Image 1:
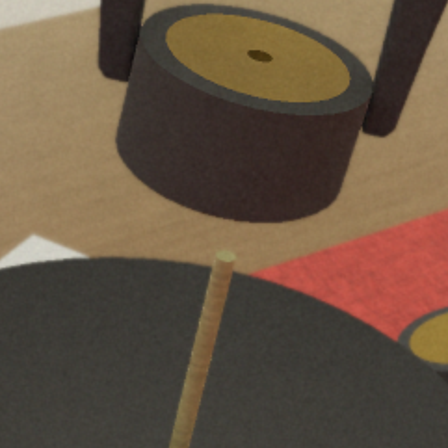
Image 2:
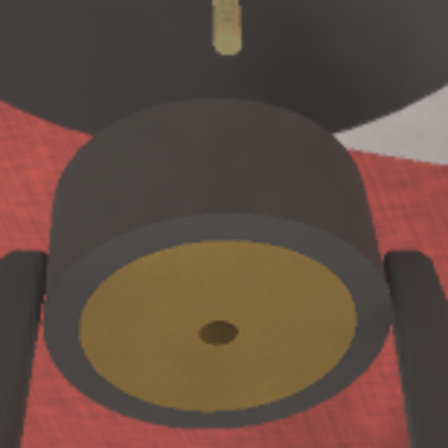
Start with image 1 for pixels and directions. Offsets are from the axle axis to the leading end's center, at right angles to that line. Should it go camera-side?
No.

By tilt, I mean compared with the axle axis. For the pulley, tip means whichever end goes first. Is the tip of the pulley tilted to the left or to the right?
The tip is tilted to the left.

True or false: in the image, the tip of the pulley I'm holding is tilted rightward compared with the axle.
False

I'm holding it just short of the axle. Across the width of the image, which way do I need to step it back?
To the right.

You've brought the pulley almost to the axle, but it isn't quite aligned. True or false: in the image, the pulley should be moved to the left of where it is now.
False

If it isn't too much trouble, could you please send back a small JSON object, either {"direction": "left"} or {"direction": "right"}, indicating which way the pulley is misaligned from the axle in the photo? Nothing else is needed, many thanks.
{"direction": "left"}
